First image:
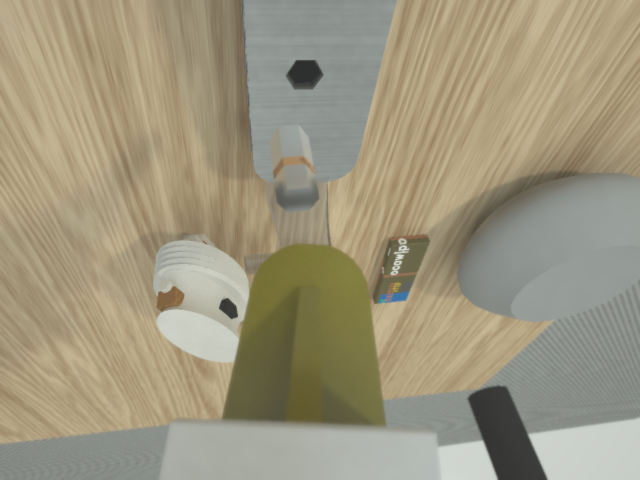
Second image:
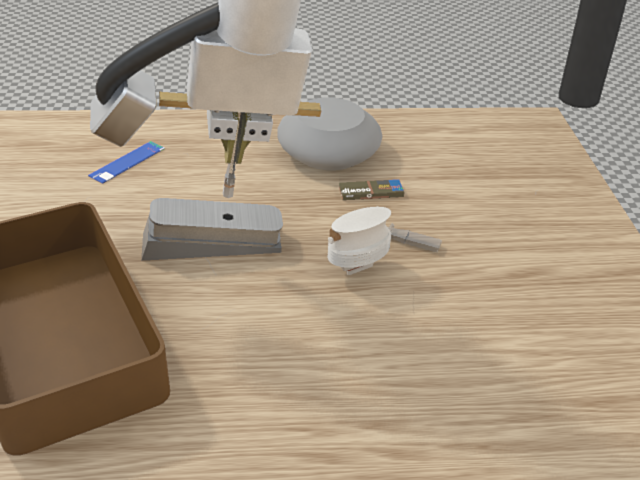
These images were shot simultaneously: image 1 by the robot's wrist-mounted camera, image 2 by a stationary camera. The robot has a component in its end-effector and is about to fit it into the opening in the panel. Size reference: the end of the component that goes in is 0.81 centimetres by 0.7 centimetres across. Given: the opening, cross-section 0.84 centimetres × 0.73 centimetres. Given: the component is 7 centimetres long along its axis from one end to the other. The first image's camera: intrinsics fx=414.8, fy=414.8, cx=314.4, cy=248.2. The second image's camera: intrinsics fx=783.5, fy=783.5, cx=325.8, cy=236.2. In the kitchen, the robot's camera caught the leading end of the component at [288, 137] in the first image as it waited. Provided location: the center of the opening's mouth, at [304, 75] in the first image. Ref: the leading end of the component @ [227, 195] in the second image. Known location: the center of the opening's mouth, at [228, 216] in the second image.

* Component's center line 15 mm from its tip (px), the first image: [297, 194]
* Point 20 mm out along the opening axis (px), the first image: [316, 133]
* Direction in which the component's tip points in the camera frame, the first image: [-0.14, -0.85, 0.50]
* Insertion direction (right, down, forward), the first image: [-0.14, -0.85, 0.50]
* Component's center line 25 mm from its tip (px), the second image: [231, 165]
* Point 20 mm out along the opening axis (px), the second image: [231, 194]
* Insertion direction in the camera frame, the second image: [-0.18, 0.79, 0.59]
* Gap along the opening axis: 24.2 mm
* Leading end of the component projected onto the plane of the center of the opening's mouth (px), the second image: [224, 222]
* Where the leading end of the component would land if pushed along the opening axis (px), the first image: [277, 64]
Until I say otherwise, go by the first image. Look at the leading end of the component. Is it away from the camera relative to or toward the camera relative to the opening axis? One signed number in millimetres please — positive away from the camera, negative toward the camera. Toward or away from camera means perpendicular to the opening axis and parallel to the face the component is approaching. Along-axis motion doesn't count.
-4.4
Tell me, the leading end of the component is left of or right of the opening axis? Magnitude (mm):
Left, 6.0 mm
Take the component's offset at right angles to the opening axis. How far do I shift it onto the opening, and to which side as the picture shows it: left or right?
6.0 mm to the right
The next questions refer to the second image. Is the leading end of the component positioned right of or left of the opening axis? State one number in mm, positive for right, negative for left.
-2.3
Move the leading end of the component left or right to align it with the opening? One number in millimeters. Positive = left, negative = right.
-2.3
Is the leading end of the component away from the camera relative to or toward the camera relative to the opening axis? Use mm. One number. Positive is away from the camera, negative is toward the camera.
-7.0
